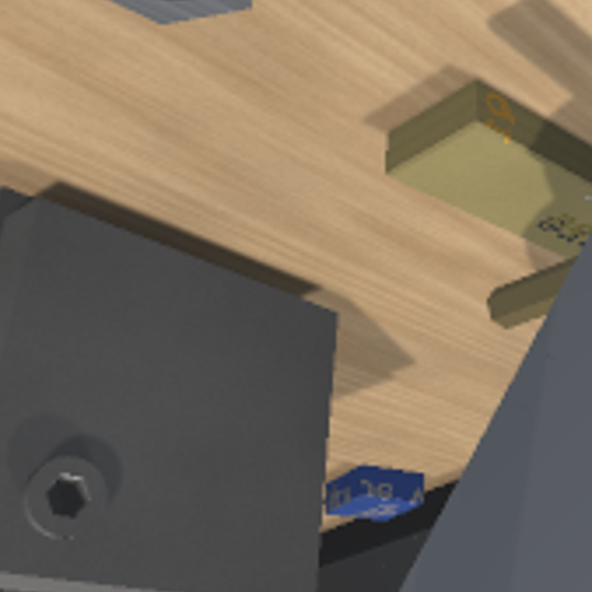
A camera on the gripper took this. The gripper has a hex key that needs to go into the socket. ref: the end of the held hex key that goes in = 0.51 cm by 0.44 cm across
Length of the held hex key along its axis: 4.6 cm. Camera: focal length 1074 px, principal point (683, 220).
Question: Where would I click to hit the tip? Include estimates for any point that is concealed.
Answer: (498, 309)

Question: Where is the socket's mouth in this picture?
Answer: (68, 496)

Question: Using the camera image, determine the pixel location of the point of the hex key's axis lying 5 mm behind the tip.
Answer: (532, 296)

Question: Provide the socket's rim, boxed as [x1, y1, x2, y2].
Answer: [48, 476, 88, 515]

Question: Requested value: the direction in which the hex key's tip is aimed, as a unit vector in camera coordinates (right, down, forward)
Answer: [-0.83, 0.33, 0.44]

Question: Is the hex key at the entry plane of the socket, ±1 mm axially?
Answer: no

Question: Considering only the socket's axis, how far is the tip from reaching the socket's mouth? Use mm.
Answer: 75.0 mm

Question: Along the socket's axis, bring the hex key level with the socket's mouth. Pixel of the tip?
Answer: (113, 457)

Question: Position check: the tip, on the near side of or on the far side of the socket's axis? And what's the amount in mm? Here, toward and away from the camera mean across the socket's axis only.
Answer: 8.1 mm to the far side

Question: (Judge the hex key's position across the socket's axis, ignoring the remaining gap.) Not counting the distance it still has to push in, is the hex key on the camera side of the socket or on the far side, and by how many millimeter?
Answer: On the far side, 8.1 mm.

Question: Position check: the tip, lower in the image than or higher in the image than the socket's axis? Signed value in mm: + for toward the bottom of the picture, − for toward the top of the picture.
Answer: -2.9

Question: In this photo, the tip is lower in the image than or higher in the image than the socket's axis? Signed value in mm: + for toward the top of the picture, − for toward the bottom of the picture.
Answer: 2.9

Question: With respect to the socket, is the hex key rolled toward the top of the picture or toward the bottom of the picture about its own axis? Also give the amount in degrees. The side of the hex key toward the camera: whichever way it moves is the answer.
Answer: 9° up

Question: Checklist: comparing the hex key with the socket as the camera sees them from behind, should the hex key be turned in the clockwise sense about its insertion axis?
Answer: No
